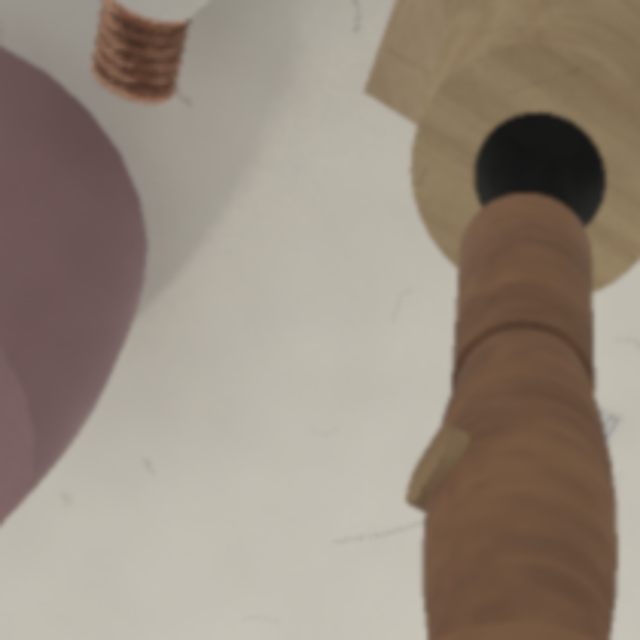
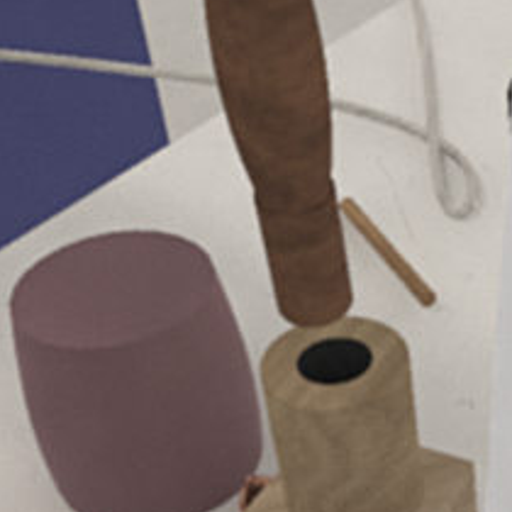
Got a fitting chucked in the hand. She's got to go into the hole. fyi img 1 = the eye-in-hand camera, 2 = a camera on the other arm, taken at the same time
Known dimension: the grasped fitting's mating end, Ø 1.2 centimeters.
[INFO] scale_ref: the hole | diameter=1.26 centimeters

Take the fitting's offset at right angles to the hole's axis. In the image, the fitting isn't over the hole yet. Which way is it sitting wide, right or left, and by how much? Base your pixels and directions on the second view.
Left, 1.6 mm
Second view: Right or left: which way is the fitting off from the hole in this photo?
It's off to the left.
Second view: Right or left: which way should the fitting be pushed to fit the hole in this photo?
It should be pushed to the right.
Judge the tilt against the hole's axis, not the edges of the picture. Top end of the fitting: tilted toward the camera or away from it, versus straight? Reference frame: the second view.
Toward
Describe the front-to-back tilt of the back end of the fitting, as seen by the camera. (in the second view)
Leaning toward the camera
